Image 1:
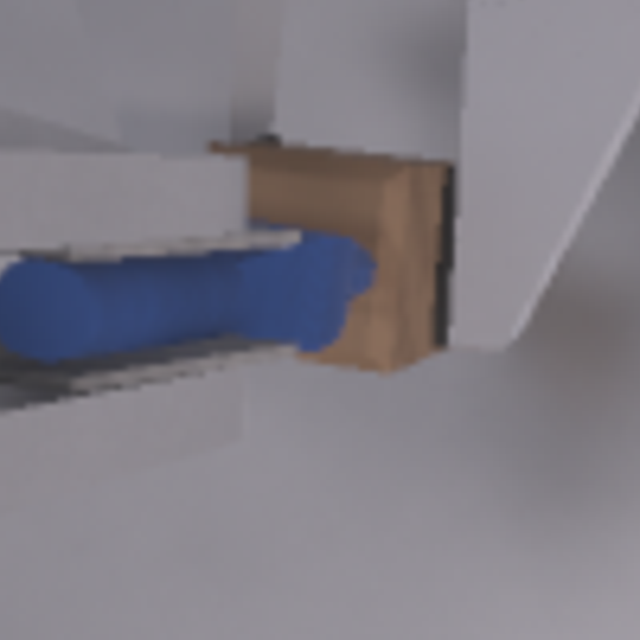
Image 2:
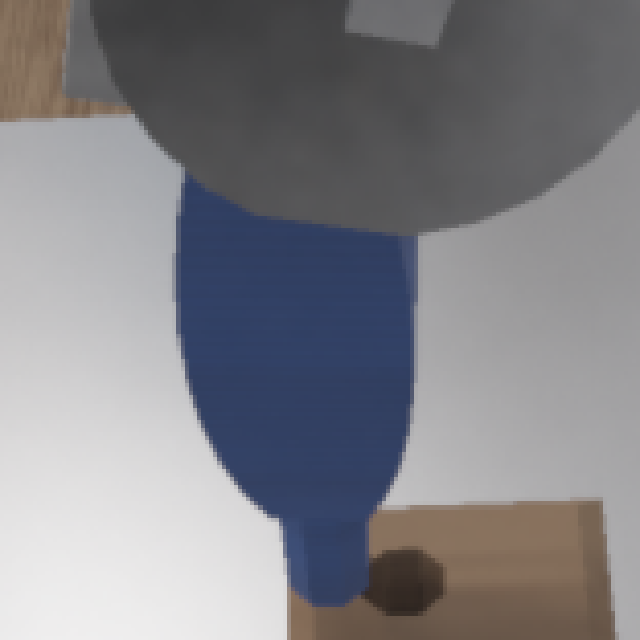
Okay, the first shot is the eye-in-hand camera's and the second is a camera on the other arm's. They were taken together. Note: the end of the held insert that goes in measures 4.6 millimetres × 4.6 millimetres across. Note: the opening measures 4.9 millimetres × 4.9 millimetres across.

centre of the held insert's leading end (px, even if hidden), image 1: [352, 269]
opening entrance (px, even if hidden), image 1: [317, 285]
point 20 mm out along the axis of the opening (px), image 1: [241, 301]
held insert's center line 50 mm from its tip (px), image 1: [98, 302]
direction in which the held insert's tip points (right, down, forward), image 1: [0.40, 0.04, 0.92]
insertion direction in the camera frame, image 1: [0.37, 0.02, 0.93]
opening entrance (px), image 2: [403, 581]
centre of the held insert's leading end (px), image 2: [329, 578]
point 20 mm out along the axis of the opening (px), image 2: [384, 335]
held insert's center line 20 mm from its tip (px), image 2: [306, 323]
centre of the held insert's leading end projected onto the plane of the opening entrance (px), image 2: [334, 613]
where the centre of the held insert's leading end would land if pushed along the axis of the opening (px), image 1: [362, 267]
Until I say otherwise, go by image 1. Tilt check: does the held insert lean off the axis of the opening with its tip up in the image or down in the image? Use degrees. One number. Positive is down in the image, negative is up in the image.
1
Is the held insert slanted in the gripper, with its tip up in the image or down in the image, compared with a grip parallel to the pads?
down
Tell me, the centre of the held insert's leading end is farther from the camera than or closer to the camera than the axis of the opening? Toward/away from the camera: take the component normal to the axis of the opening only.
closer
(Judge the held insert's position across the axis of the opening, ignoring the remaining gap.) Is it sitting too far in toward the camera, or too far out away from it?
Too far in toward the camera
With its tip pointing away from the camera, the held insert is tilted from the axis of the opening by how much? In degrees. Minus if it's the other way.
-1
